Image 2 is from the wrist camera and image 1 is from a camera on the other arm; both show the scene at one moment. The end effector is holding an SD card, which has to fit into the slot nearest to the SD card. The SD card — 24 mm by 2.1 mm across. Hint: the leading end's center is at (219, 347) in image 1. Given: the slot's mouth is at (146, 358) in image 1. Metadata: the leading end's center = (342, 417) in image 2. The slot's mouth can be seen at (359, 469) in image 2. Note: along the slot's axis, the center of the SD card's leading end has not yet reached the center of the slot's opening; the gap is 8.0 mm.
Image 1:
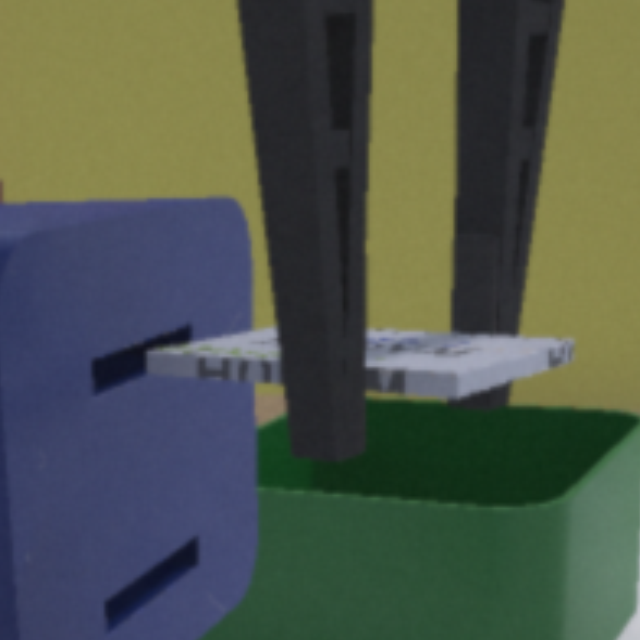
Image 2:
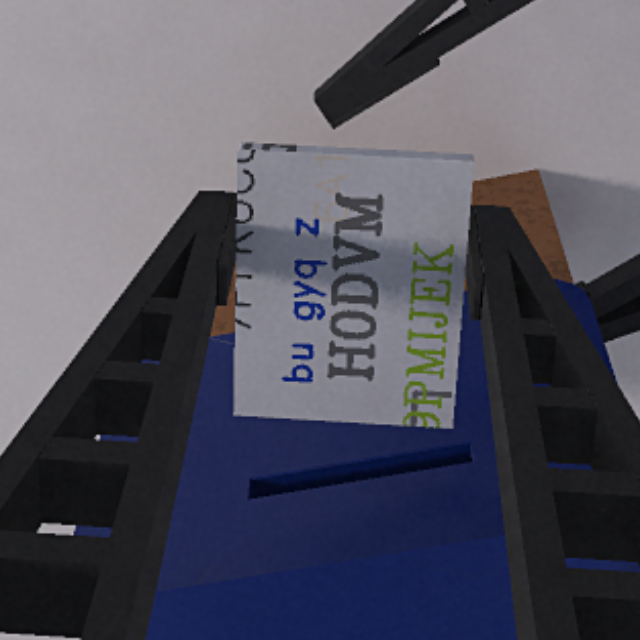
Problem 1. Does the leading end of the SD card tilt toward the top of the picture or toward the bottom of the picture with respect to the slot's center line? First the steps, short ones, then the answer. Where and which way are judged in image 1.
Leading end at (219, 347)
30 mm back along its center line: (498, 365)
If it were straight, that would be at (524, 353)
The difference has a component of 13.1 px toward the bottom of the picture
At about 11.2 px/mm, that's 13.1 / 11.2 = 1.2 mm
Its rear end leans asin(1.2 / 30) = 2° that way, so its leading end points toward the top of the picture
So: up
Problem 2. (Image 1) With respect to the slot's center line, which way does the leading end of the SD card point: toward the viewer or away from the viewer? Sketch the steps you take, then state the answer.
If it were straight, the SD card would be seen about 69° from end-on
It's seen about 55° from end-on
Its rear end leans 69 - 55 = 14° toward the viewer, so its leading end points away from the viewer
So: away
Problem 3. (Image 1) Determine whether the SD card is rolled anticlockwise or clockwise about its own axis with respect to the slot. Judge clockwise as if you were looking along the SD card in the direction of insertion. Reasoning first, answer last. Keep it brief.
Across its leading end, its midline runs from (219, 337) to (219, 358)
Matched to the slot, that would run from (218, 337) to (219, 358)
So it's rolled about 2° clockwise
So: clockwise
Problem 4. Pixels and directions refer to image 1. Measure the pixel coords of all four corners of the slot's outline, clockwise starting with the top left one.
(92, 361), (191, 324), (192, 356), (94, 397)
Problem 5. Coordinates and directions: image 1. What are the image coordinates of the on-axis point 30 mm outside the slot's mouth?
(437, 364)
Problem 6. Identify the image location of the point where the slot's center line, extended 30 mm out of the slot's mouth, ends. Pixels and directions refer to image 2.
(301, 236)
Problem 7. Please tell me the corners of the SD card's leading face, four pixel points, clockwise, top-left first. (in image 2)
(235, 405), (451, 418), (452, 429), (233, 416)
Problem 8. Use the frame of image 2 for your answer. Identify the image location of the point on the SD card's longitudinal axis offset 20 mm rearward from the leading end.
(350, 256)
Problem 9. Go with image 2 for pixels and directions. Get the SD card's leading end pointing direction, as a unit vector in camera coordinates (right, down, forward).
[-0.03, 0.94, 0.35]
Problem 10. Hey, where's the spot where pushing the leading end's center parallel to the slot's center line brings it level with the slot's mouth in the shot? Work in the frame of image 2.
(357, 476)
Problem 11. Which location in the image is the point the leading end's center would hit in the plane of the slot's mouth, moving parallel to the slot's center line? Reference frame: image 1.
(146, 346)
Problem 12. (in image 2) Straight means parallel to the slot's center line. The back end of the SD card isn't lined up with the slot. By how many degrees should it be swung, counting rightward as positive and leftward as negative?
-14°
